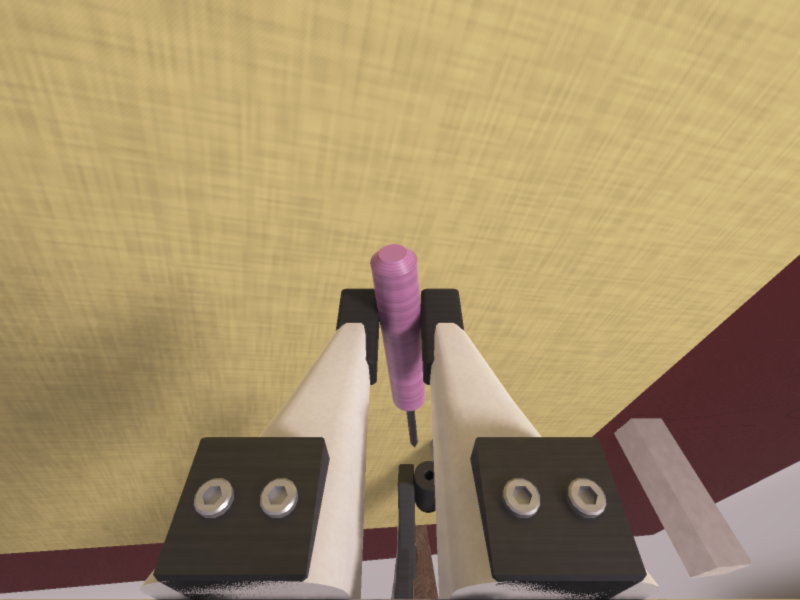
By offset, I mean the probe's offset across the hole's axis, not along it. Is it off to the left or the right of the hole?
left
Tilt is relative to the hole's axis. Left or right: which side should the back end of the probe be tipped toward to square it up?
Right
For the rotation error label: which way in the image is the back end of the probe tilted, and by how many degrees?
Left, 3°
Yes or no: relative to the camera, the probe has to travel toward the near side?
Yes
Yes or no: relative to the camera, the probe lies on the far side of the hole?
Yes
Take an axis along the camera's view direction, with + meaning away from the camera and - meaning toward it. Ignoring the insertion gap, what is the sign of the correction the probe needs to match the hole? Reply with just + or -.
-
